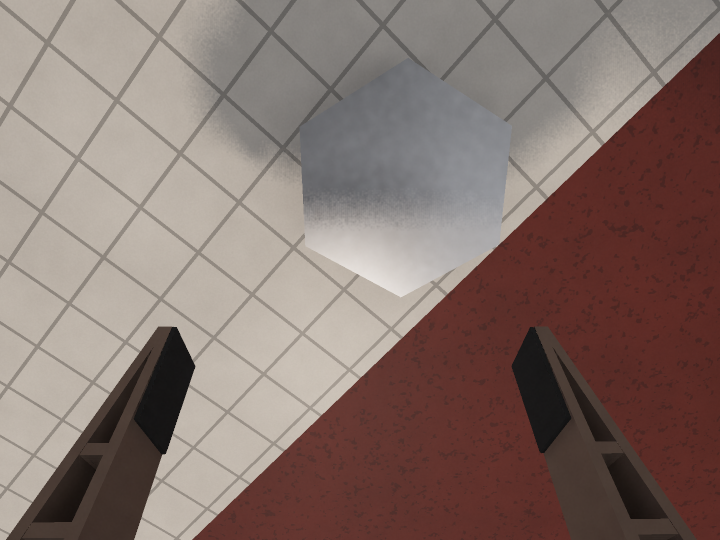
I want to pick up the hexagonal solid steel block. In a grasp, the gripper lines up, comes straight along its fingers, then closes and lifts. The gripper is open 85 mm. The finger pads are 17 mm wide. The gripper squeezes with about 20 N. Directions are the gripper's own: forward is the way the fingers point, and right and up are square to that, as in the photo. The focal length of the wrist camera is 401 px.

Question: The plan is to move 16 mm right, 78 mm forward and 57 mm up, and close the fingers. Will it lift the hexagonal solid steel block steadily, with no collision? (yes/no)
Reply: no

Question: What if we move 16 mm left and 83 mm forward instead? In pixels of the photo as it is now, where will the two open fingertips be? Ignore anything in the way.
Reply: (209, 177) and (419, 178)

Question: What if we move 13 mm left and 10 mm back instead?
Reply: (119, 382) and (478, 381)

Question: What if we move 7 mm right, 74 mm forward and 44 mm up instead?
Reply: (242, 68) and (510, 71)

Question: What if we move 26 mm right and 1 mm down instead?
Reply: (288, 350) and (615, 350)

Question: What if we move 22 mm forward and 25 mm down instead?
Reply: (228, 337) and (479, 337)

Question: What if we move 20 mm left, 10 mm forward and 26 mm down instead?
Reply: (157, 370) and (425, 369)

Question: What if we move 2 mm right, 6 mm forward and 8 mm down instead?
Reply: (207, 346) and (510, 346)
